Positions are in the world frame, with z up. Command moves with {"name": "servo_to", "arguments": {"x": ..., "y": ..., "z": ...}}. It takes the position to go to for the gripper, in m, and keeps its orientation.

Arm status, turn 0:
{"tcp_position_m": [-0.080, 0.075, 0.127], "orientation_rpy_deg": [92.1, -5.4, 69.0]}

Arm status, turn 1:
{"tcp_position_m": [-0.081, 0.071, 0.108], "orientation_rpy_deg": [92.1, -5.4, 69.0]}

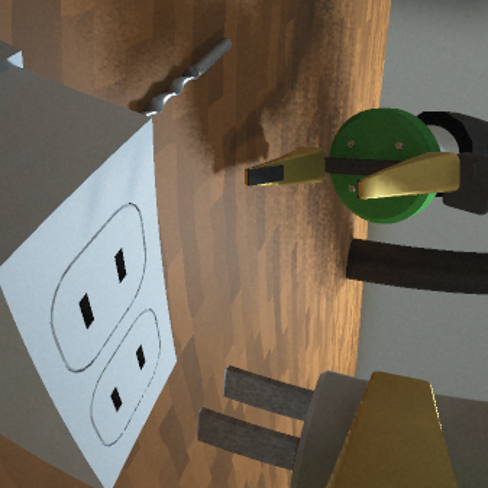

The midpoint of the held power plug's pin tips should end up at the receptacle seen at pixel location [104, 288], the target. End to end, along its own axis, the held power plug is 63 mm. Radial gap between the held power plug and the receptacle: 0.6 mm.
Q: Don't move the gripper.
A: {"name": "servo_to", "arguments": {"x": -0.081, "y": 0.071, "z": 0.108}}
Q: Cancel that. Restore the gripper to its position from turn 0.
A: {"name": "servo_to", "arguments": {"x": -0.080, "y": 0.075, "z": 0.127}}
